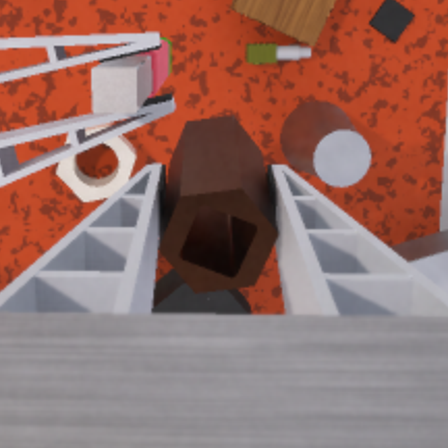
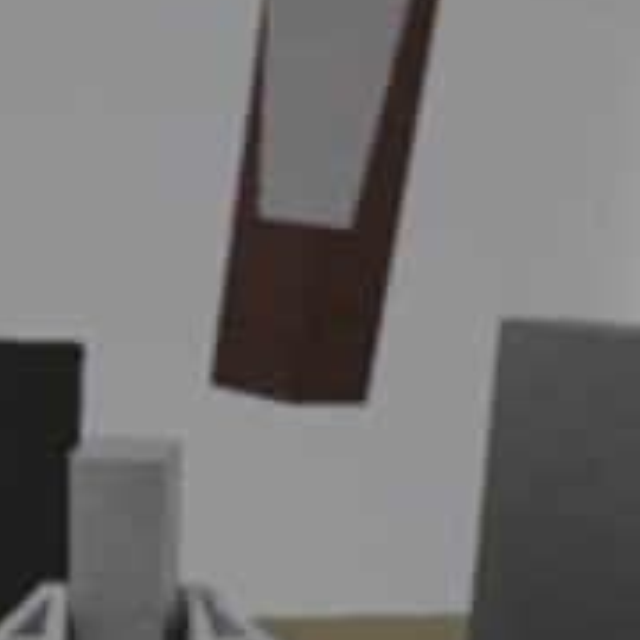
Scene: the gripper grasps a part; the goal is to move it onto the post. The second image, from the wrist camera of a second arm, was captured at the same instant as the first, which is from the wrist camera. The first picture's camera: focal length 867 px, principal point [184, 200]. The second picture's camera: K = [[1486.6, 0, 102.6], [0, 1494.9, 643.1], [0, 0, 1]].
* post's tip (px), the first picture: [114, 90]
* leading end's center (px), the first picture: [215, 156]
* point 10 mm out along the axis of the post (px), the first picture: [108, 96]
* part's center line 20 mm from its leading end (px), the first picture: [216, 188]
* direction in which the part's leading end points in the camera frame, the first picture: [0.02, -0.34, 0.94]
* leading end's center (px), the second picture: [286, 388]
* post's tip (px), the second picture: [127, 448]
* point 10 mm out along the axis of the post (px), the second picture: [127, 345]
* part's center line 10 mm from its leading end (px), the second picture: [301, 294]
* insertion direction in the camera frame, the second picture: [0.00, 0.94, 0.35]
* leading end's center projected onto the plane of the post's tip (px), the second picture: [285, 410]
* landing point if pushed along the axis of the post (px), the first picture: [215, 154]
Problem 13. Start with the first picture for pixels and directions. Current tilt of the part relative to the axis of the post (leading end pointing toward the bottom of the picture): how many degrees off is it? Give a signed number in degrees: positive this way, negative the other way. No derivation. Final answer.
-7
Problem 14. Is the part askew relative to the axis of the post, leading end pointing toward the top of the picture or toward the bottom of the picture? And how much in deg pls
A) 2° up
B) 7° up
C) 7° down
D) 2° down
B
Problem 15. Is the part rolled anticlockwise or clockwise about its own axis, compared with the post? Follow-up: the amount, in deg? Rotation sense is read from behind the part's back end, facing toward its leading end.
22° clockwise
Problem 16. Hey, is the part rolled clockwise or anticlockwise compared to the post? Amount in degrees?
22° clockwise
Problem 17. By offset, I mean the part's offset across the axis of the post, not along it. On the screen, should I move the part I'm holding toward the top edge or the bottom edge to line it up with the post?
top
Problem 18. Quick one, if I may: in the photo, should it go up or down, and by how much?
Up, 13.3 mm
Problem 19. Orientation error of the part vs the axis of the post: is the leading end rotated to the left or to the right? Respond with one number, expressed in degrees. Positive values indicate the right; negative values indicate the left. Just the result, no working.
-1
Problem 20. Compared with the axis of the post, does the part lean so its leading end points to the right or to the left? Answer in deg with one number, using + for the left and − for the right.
1
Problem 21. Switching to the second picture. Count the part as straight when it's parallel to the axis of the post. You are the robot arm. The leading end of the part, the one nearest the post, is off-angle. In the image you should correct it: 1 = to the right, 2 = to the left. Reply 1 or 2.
1
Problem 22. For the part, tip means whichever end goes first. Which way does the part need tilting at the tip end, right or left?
Right
